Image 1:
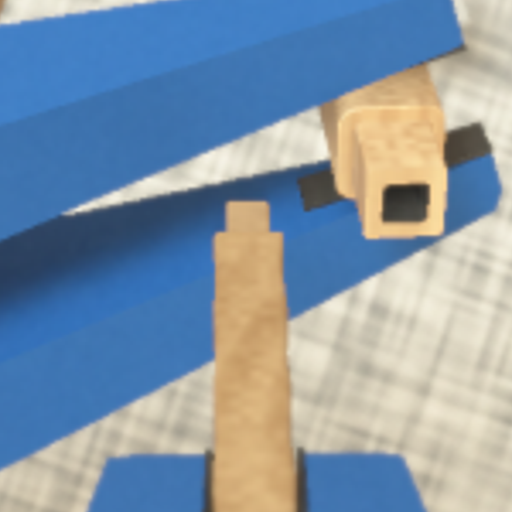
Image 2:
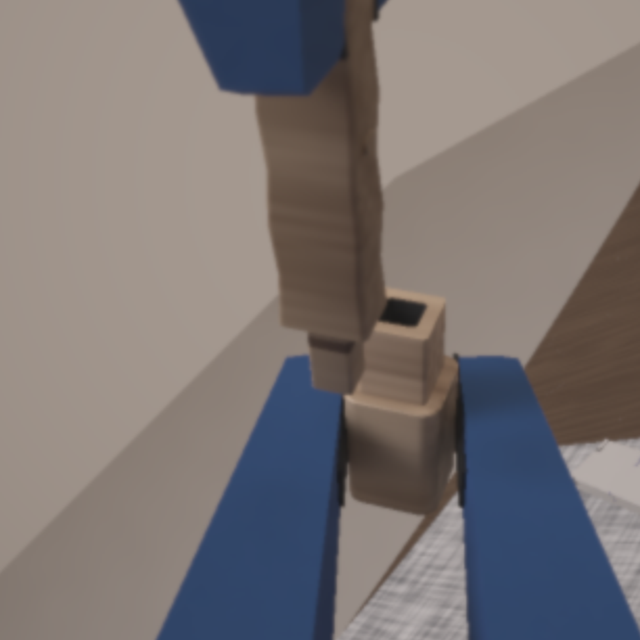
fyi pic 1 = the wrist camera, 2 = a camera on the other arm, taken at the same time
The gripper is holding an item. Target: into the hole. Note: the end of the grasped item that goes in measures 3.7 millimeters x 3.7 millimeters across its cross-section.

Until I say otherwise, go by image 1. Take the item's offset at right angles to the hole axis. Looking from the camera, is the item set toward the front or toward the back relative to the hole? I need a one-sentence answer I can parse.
It is set toward the front.
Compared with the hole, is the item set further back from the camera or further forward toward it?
Further forward
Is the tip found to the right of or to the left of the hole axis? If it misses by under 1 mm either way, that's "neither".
Left
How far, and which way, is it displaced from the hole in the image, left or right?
14.1 mm left
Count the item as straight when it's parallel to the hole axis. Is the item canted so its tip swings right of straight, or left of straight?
Right
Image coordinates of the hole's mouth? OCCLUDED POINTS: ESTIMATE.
(405, 203)
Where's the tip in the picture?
(247, 218)
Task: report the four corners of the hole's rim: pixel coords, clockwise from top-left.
(384, 185), (429, 183), (426, 221), (381, 223)
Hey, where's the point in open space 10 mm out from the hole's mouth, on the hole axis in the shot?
(424, 268)
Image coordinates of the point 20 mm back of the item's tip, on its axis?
(251, 364)
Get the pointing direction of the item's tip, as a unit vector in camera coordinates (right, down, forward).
[-0.01, -0.54, 0.84]
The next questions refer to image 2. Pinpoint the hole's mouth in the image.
(401, 312)
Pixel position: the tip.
(339, 378)
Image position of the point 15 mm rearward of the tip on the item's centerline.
(328, 238)
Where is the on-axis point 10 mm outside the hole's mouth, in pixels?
(401, 226)
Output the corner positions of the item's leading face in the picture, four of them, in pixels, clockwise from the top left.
(326, 360), (366, 368), (352, 397), (311, 388)
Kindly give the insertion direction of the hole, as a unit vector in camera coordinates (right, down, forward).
[0.01, 0.88, 0.47]
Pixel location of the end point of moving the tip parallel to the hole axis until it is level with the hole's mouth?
(340, 402)
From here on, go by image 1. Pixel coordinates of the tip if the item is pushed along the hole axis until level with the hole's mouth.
(245, 200)
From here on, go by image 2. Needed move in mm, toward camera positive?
-13.4 mm
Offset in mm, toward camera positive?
13.4 mm
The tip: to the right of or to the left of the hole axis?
Left
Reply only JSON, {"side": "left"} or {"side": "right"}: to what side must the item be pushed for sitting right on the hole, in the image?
{"side": "right"}
